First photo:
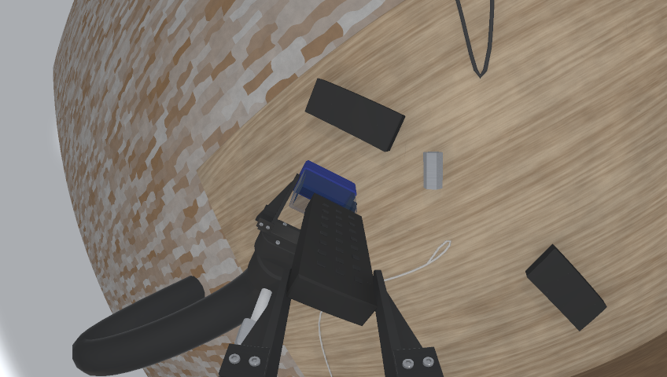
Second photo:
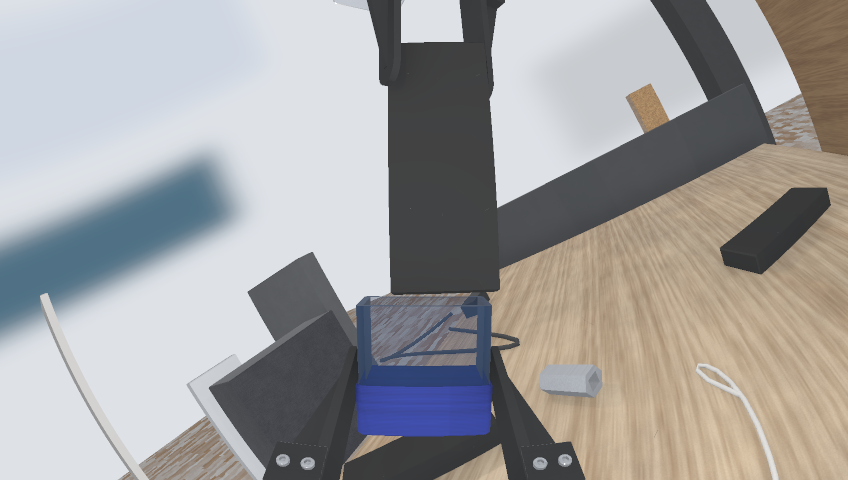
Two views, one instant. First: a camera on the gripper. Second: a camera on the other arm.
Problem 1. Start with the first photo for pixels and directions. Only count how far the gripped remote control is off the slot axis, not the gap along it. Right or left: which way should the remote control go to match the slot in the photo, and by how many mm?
Left, 10 mm
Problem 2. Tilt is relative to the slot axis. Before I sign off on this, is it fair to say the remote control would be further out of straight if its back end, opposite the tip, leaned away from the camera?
No
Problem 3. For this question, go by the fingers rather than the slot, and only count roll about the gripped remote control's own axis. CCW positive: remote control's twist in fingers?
-27°
